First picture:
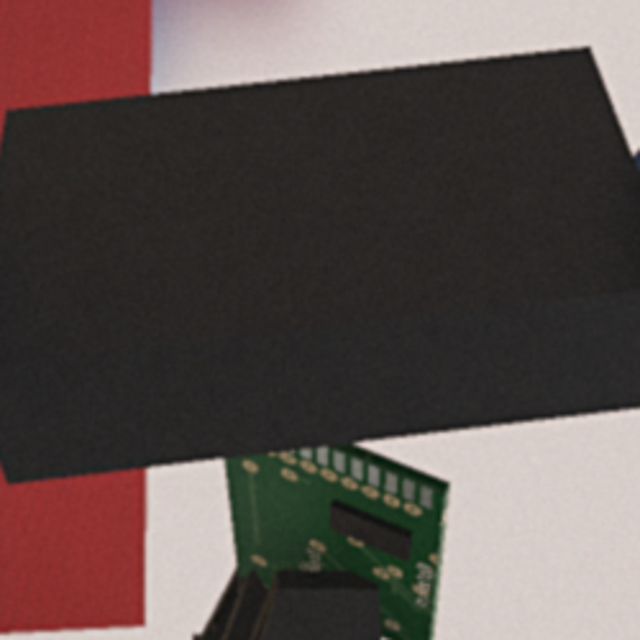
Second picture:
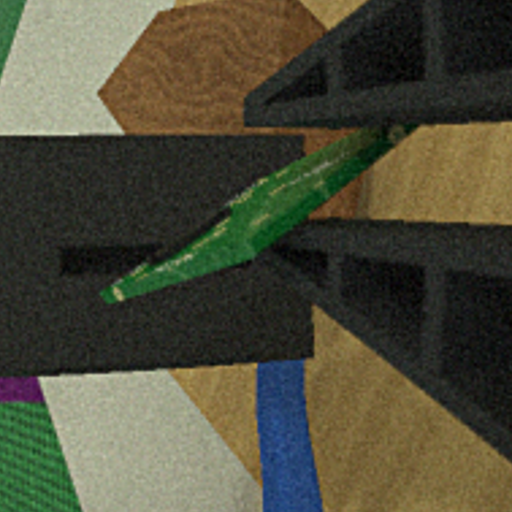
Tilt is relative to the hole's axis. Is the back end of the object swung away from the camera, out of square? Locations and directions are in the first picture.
Yes
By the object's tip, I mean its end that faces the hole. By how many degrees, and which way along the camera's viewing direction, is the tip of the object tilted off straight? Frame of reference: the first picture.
6° toward the camera
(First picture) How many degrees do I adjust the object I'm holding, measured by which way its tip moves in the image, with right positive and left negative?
-4°
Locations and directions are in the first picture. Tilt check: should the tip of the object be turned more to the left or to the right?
left
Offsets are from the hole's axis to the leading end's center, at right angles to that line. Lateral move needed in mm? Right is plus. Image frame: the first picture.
-2.6 mm
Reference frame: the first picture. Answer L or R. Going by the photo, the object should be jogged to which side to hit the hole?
L
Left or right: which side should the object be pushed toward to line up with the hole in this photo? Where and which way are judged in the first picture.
left
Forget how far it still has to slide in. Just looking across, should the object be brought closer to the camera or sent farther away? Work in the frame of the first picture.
closer
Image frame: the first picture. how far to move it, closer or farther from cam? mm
closer, 1.6 mm
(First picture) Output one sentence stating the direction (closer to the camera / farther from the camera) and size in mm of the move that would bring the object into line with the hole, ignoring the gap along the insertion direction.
Move it 1.6 mm closer to the camera.
